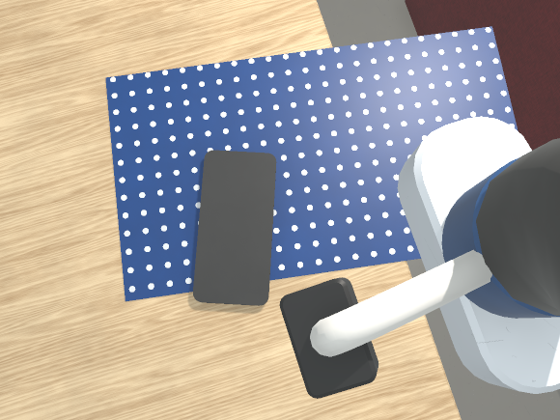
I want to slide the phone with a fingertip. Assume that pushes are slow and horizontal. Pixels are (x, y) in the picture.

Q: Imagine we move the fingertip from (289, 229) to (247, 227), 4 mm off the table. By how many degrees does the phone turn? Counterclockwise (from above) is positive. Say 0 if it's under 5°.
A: 0
